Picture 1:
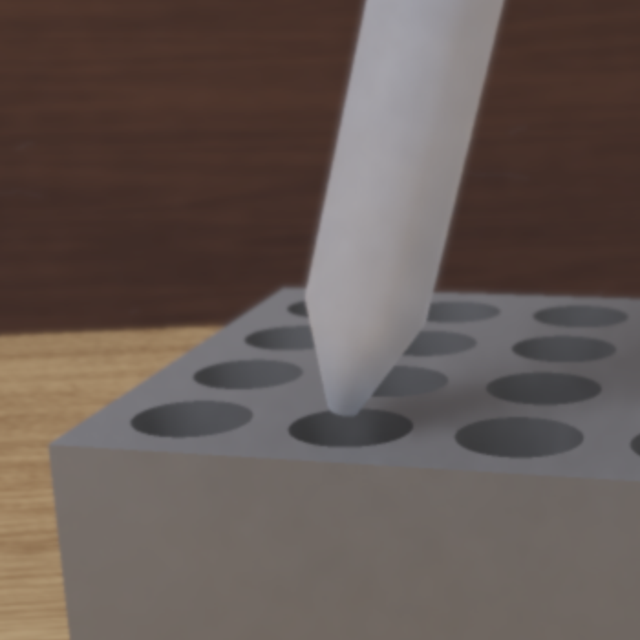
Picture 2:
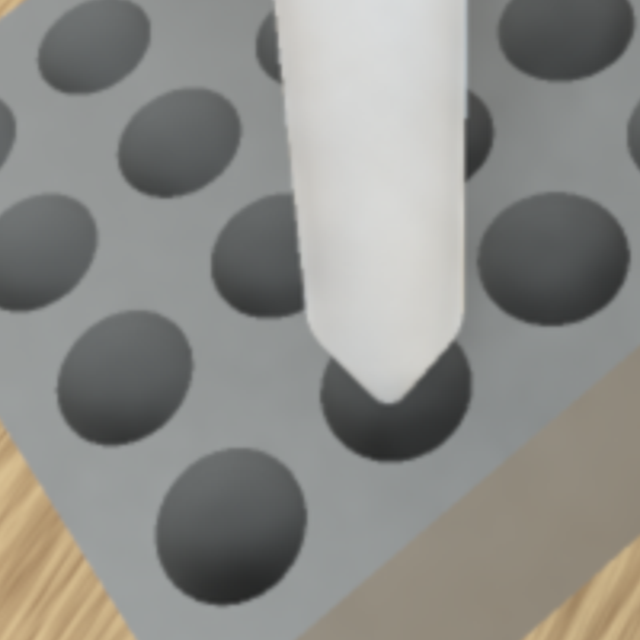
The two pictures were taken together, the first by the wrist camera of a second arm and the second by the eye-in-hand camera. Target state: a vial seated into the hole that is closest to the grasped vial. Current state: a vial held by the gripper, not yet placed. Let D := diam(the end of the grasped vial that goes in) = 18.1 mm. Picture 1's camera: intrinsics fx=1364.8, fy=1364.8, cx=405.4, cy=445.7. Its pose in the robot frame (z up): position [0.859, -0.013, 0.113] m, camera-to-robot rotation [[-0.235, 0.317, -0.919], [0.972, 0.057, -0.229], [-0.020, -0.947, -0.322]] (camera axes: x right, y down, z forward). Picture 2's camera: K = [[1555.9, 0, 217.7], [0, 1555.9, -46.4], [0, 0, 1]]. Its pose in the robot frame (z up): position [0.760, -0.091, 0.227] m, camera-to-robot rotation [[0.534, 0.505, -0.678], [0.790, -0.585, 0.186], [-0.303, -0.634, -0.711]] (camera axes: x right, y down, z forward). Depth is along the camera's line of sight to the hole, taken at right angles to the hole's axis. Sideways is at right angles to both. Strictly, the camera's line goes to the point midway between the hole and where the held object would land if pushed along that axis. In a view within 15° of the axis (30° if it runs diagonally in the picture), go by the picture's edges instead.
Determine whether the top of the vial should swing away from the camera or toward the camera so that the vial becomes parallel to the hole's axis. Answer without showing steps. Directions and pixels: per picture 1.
Away
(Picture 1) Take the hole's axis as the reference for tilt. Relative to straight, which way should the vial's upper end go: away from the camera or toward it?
Its upper end should go away from the camera.
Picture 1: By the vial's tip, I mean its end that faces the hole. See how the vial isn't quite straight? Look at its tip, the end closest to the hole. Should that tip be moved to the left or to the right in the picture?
Right
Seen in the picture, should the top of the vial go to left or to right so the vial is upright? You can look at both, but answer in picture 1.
left
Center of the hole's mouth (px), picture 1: [350, 427]
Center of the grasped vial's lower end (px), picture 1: [342, 410]
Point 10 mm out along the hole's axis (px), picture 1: [348, 364]
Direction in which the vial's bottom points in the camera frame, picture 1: [-0.22, 0.90, 0.37]
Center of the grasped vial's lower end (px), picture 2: [388, 386]
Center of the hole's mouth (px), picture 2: [395, 387]
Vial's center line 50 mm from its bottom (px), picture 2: [374, 99]
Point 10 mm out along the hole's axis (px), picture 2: [376, 350]
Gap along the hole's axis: 0.0029 m
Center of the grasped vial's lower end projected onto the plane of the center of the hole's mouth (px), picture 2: [393, 397]
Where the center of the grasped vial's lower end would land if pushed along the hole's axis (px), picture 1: [343, 428]
